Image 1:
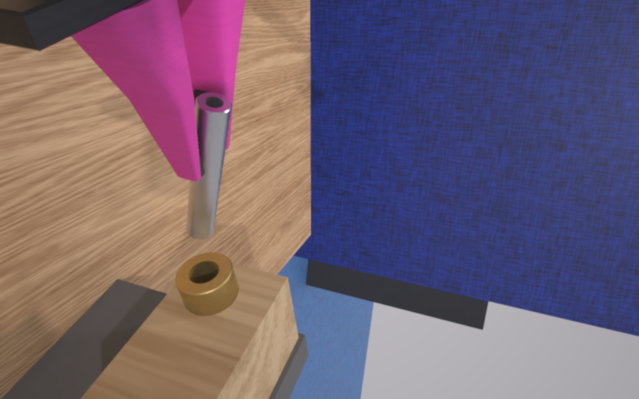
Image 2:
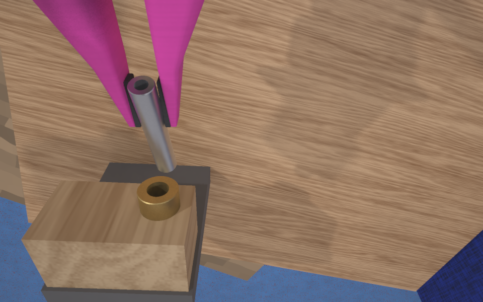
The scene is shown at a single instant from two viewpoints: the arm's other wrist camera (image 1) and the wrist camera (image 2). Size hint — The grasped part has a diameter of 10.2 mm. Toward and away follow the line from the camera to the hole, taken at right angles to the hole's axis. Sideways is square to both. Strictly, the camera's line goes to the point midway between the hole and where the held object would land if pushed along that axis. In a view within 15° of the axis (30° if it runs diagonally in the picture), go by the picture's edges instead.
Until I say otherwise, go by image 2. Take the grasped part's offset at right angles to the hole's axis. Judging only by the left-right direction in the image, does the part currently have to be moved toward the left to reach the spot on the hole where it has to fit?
Yes
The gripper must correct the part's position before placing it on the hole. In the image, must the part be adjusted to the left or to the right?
To the left
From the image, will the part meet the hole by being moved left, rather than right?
Yes
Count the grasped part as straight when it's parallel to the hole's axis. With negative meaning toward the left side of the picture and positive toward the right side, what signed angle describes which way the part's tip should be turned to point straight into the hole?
-6°
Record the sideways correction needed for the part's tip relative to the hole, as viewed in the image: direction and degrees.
Left, 6°
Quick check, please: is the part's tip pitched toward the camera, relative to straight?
No
